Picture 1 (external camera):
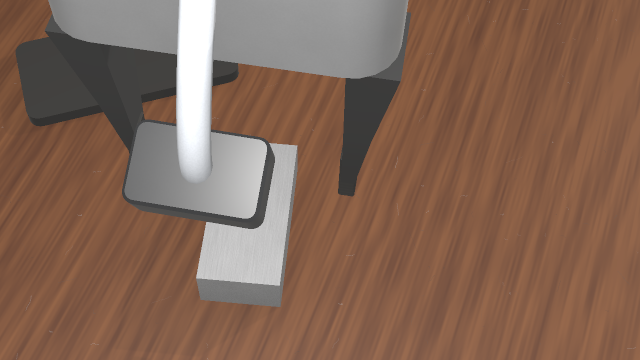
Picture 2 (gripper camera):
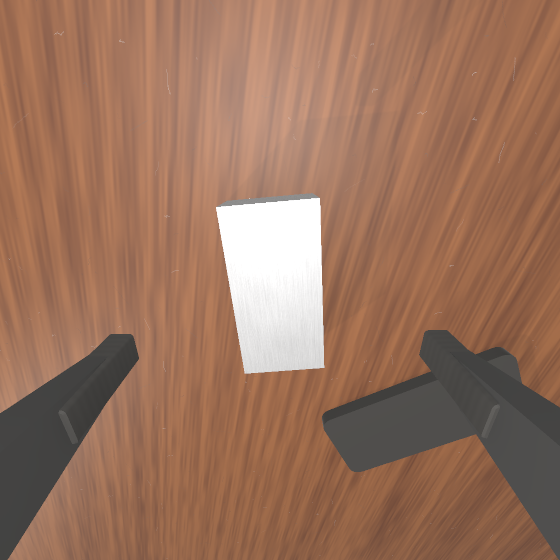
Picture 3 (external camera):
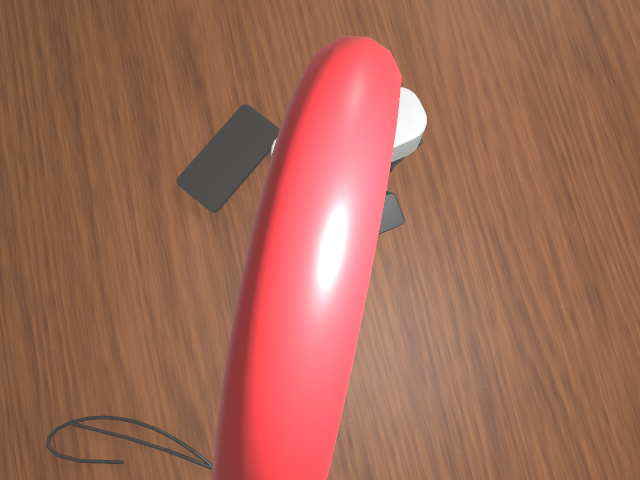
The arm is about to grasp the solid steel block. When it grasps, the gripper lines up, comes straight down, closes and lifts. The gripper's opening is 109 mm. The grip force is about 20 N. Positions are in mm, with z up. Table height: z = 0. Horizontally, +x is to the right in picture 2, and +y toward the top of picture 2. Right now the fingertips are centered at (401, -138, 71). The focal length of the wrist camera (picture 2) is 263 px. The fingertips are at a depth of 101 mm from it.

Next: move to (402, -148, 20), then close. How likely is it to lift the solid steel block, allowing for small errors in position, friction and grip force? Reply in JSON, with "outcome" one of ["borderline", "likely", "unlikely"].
{"outcome": "borderline"}

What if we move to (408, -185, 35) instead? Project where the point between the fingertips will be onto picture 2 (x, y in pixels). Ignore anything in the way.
(289, 374)

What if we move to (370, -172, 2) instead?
(232, 324)

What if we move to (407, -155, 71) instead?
(292, 379)

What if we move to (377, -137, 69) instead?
(215, 341)

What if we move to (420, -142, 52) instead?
(319, 327)

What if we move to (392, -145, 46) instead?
(258, 325)

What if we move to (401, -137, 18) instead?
(278, 287)

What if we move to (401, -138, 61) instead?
(279, 330)
